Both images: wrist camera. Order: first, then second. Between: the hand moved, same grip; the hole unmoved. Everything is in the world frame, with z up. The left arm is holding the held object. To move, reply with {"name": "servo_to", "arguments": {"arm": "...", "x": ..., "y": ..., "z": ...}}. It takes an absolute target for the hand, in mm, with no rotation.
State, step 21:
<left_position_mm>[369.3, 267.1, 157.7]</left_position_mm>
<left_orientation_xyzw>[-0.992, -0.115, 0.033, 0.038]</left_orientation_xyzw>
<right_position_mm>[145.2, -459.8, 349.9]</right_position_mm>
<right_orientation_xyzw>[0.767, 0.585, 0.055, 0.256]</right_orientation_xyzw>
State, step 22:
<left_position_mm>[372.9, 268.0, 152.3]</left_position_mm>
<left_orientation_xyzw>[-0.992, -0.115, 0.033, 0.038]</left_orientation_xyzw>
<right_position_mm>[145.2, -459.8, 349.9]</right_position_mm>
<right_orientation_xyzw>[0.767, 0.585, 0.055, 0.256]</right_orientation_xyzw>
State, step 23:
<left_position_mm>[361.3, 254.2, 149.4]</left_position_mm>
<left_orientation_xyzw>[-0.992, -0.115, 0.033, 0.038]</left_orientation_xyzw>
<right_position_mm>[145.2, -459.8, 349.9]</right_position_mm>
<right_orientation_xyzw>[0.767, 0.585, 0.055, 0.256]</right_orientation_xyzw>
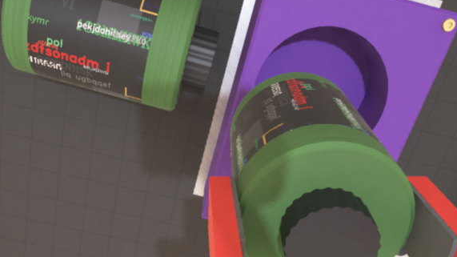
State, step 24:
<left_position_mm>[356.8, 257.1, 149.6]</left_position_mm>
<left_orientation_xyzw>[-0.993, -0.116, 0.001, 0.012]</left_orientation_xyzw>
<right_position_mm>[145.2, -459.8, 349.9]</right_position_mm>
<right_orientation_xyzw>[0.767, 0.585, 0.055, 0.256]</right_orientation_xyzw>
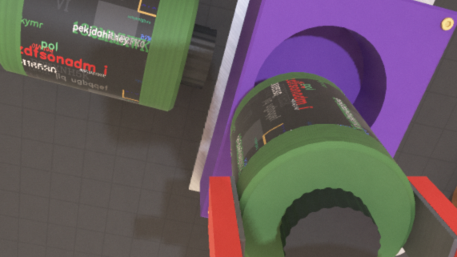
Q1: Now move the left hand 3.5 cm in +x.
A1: {"name": "servo_to", "arguments": {"arm": "left", "x": 391.8, "y": 257.1, "z": 149.6}}
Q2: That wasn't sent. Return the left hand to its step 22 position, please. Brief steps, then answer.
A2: Now at [356.8, 257.1, 149.6]
Move by [16.1, 10.9, 2.7]
x: 356.8 + 16.1 = 372.9
y: 257.1 + 10.9 = 268.0
z: 149.6 + 2.7 = 152.3
So: {"name": "servo_to", "arguments": {"arm": "left", "x": 372.9, "y": 268.0, "z": 152.3}}
